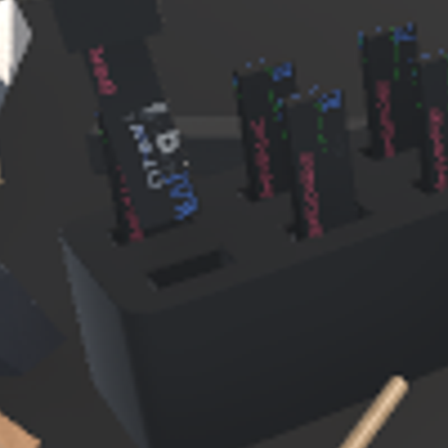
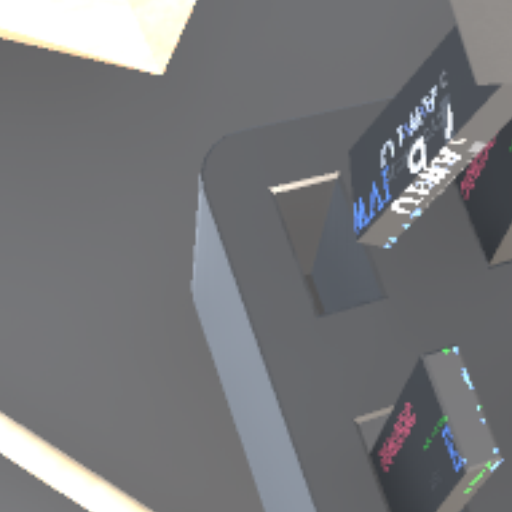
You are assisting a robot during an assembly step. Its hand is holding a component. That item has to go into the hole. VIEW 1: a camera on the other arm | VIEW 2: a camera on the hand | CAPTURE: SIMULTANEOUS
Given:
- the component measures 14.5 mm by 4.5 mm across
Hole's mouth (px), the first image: x=189, y=266
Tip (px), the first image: x=172, y=220
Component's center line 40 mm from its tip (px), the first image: x=115, y=51
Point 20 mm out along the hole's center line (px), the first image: x=176, y=187
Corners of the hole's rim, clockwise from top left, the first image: x=143, y=271, x=219, y=246, x=235, y=261, x=158, y=287
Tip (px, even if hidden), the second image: x=366, y=200
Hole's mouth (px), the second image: x=328, y=243
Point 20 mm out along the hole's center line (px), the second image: x=346, y=181
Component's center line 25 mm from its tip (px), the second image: x=460, y=96
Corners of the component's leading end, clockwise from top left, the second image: x=350, y=155, x=374, y=161, x=383, y=246, x=358, y=241
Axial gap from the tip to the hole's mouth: 10.3 mm
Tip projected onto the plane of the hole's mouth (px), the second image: x=356, y=230
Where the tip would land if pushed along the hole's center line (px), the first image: x=179, y=260
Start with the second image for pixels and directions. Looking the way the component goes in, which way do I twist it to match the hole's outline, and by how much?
Counterclockwise, 17°
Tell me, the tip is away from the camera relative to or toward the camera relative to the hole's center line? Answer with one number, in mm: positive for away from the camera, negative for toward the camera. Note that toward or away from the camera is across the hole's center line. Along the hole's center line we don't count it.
3.0
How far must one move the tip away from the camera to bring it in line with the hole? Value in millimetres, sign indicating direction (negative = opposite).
-3.0
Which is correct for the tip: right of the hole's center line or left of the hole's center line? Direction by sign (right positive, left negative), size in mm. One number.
3.2
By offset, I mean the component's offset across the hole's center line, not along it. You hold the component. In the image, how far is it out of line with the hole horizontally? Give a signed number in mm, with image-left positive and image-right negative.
-3.2 mm
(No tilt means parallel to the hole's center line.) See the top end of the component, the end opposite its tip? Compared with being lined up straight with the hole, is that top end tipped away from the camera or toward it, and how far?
Away from the camera, 14 degrees.
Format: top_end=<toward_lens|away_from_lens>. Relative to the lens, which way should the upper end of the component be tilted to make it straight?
top_end=toward_lens
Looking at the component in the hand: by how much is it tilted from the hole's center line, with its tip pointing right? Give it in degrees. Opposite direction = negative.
-16
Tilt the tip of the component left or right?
Right
